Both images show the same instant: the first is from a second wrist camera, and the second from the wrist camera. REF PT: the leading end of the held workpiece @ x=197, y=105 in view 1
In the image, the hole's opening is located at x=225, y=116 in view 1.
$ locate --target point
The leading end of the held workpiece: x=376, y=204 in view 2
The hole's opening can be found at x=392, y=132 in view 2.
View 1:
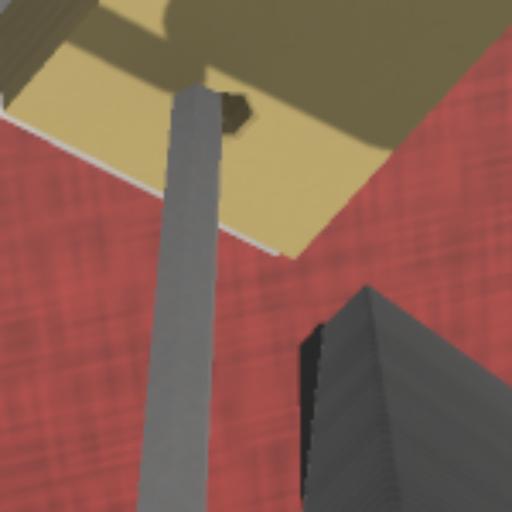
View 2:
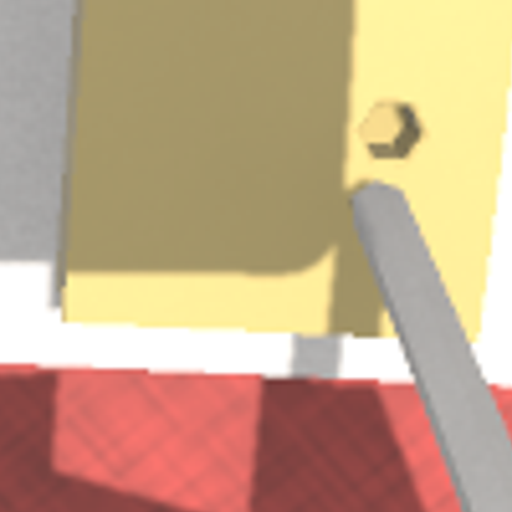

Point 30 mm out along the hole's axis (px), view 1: x=315, y=433
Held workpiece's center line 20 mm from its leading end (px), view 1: x=186, y=279
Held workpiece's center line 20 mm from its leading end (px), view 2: x=443, y=366
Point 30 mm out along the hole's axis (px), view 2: x=507, y=254
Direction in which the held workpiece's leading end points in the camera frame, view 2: [-0.02, -0.54, 0.84]
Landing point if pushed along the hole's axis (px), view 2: x=368, y=193
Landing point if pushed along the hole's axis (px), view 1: x=191, y=80

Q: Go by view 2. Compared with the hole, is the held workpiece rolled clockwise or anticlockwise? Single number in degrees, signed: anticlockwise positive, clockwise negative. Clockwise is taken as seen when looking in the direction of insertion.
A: -17

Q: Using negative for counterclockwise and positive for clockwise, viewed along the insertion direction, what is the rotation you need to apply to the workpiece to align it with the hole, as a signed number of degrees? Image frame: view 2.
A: -17°

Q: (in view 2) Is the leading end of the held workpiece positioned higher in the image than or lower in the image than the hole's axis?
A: Lower

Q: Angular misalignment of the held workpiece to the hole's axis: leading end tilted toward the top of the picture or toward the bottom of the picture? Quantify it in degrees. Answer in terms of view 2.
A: 14° up

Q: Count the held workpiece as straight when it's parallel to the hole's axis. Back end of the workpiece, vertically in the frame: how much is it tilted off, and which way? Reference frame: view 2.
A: 14°, down
